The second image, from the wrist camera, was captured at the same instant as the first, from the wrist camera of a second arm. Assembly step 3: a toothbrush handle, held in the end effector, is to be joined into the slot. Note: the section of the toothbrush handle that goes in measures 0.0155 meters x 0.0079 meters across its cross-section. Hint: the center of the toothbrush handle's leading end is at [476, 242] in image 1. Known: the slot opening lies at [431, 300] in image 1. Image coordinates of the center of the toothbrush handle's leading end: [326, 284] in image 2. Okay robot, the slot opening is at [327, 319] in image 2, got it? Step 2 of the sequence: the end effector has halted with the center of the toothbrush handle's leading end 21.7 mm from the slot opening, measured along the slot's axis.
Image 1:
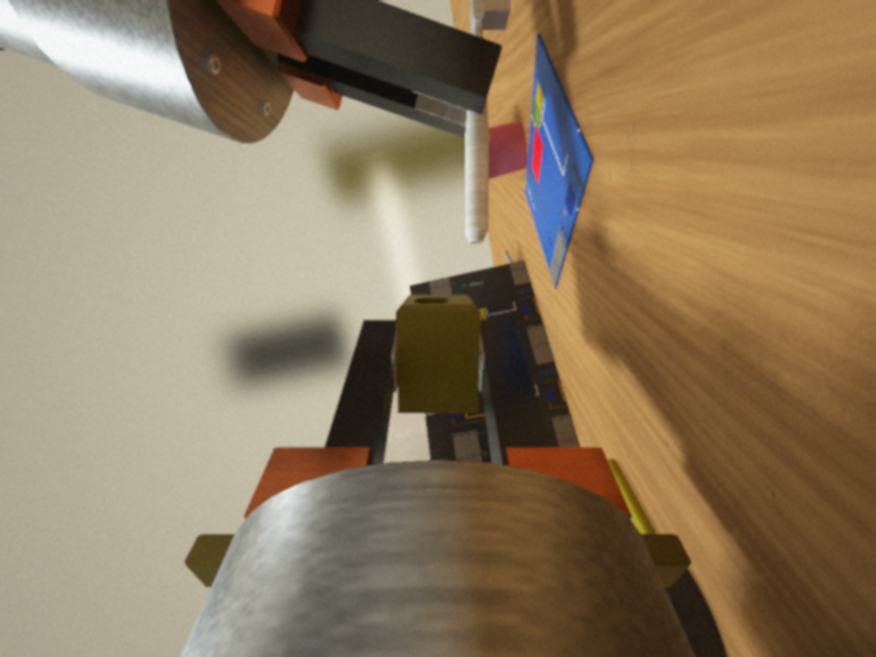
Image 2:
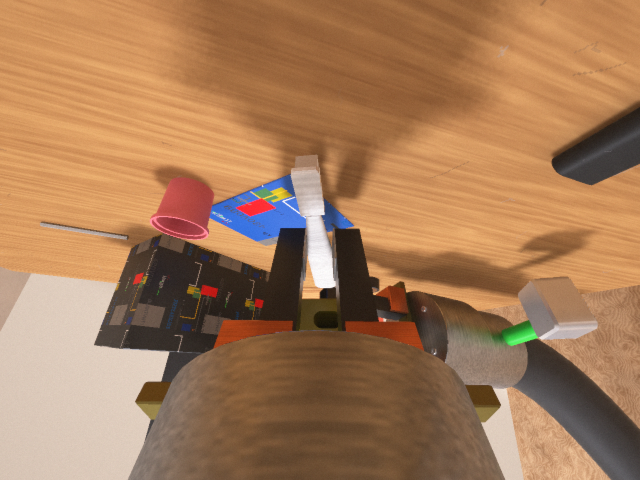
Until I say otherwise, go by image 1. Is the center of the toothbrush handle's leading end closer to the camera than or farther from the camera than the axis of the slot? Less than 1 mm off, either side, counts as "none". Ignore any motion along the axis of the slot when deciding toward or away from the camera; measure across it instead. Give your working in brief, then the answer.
Image 1: leading end at [476, 242], slot at [431, 300]
Image 2: leading end at [326, 284], slot at [327, 319]
Let g be the gap along the axis, d the offset away from image 1's camera, and s the offset to the right in image 1
s ≈ 16.7 mm
In image 1 it looks 21.6 mm out along the axis: 0.99 g + 0.12 d - 0.01 s = 21.6
In image 2 it looks -2.8 mm across the axis (right is positive): -1.0 d - 0.05 s = -2.8
Solving: g = 21.7 mm, d = 2.0 mm
So: Farther

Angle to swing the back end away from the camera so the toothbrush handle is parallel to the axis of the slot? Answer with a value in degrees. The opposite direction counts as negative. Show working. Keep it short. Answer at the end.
Leading end at [476, 242]
50 mm back along its center line: [476, 101]
If it were straight, that would be at [479, 94]
The difference has a component of 6.8 px farther from the camera
At about 1.23 px/mm, that's 6.8 / 1.23 = 5.5 mm
Its back end leans asin(5.5 / 50) = 6° that way, so its leading end points closer to the camera
So: -6

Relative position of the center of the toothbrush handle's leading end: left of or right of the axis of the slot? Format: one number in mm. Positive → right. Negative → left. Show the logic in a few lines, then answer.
Leading end at [476, 242], slot at [431, 300]
Gap along the axis ≈ 21.7 mm
Pushed straight in, it lands at [475, 300]
Its miss has a component of 43.4 px right
Scale that way ≈ 2.6 px/mm
Offset = 43.4 / 2.6 = 16.7 mm
So: +16.7

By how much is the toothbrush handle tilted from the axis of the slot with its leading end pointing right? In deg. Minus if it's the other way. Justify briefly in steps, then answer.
Leading end at [476, 242]
50 mm back along its center line: [476, 101]
If it were straight, that would be at [479, 94]
The difference has a component of 1.7 px left
At about 2.84 px/mm, that's 1.7 / 2.84 = 0.6 mm
Its back end leans asin(0.6 / 50) = 1° that way, so its leading end points right
So: +1
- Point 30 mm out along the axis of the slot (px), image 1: [431, 219]
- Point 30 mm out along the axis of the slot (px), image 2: [328, 303]
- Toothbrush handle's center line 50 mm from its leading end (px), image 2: [318, 243]
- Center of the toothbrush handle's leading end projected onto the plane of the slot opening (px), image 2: [325, 297]

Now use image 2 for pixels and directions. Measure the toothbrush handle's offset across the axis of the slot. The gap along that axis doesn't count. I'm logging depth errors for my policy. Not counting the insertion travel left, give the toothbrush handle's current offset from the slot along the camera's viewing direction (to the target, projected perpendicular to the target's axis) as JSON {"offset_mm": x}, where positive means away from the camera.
{"offset_mm": 16.6}

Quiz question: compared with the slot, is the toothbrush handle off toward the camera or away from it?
Away from it

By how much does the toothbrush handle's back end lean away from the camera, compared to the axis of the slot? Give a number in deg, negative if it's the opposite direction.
-1
